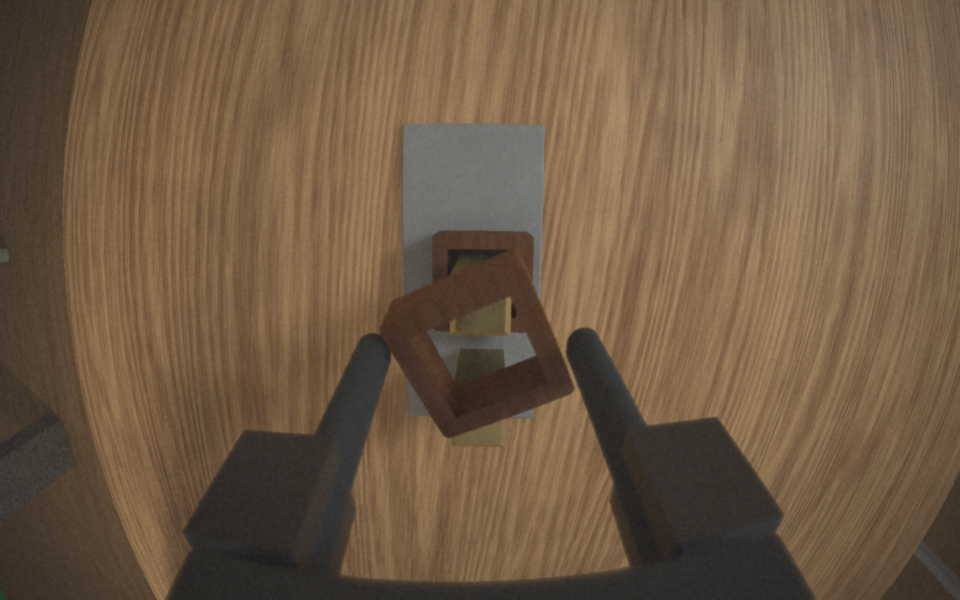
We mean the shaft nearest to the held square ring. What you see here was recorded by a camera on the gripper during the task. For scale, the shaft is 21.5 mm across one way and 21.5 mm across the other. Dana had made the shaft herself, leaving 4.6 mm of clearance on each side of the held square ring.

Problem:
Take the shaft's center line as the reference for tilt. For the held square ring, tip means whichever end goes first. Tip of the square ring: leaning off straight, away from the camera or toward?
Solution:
Toward
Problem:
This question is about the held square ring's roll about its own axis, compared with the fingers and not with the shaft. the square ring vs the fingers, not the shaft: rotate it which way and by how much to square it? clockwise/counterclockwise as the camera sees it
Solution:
clockwise, 23°
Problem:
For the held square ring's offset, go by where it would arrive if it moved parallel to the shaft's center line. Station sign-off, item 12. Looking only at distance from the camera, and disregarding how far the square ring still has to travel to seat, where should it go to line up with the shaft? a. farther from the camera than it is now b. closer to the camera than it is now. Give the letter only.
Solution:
b
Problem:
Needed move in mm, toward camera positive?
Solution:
6.0 mm
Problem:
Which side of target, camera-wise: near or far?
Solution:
Far.
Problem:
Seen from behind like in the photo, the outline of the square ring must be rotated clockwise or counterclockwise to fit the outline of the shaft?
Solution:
clockwise
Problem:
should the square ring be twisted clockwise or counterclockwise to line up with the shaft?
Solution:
clockwise
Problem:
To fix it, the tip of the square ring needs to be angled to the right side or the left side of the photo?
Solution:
It needs to be angled to the right side.
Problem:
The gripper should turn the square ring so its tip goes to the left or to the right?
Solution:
So the tip goes to the right.
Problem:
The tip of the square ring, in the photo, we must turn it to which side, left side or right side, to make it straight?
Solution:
right
